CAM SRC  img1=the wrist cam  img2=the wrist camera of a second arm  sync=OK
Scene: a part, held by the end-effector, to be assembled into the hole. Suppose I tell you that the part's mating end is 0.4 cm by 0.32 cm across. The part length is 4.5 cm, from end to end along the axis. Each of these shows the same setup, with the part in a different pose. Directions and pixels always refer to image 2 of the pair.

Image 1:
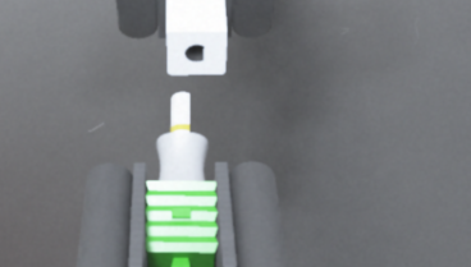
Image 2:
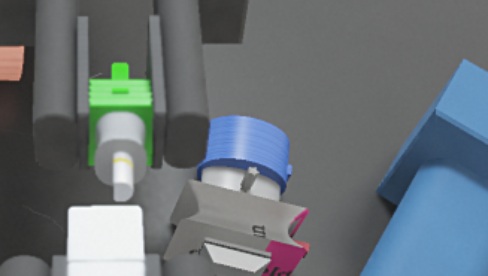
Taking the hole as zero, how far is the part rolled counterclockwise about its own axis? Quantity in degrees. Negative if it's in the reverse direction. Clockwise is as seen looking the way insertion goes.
0
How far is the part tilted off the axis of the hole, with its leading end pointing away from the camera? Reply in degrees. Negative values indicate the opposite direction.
-13
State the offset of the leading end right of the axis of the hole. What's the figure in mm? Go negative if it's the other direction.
3
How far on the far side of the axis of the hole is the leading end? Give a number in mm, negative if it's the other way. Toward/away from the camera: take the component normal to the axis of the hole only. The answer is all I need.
1

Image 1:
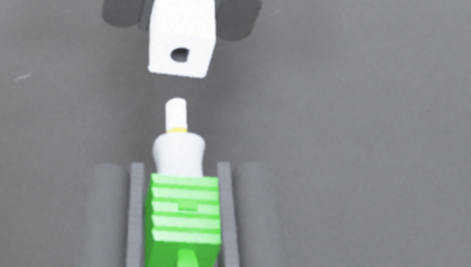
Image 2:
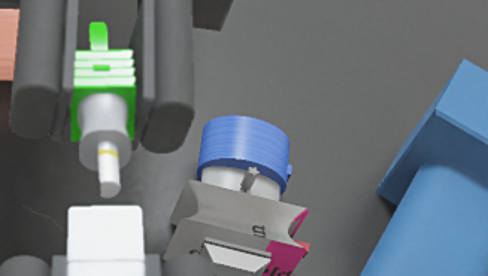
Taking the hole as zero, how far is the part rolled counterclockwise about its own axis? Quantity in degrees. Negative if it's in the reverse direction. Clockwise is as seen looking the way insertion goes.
1
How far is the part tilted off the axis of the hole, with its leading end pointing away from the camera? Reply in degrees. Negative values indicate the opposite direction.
-1
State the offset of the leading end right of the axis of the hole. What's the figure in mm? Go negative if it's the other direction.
1
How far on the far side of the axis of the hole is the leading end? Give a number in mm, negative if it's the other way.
2

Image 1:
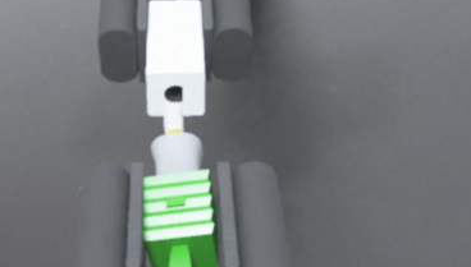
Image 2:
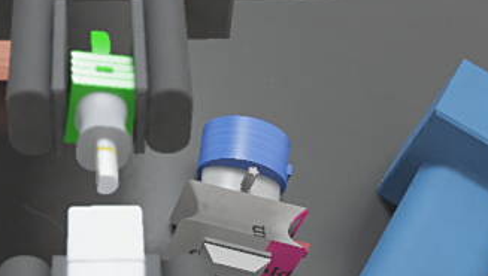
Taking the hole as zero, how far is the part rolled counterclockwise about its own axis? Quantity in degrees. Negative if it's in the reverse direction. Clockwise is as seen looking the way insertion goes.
8
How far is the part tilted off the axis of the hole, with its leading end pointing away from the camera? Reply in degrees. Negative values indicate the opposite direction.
-6
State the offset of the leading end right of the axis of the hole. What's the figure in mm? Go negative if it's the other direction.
0
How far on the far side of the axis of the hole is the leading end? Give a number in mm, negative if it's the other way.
-3
